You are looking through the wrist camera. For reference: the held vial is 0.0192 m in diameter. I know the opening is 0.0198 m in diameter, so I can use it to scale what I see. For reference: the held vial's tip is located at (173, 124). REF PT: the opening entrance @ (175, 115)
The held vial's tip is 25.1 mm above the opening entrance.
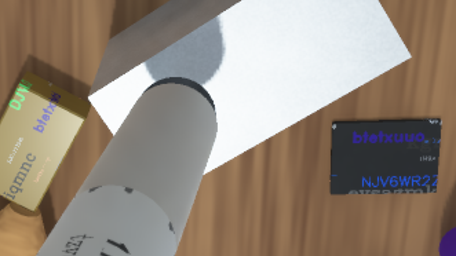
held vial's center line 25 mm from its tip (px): (152, 168)
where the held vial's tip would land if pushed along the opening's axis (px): (175, 91)
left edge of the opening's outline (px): (135, 114)
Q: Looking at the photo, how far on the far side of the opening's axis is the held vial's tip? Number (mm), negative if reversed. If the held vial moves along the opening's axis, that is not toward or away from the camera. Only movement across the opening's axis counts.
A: -6.2
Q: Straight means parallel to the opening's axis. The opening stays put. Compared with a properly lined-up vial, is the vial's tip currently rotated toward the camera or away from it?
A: The tip is rotated 2° toward the camera.
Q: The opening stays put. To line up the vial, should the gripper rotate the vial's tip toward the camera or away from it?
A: Rotate the tip 2° away from the camera.
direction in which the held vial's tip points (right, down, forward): [0.30, -0.37, 0.88]
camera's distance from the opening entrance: 21.8 cm
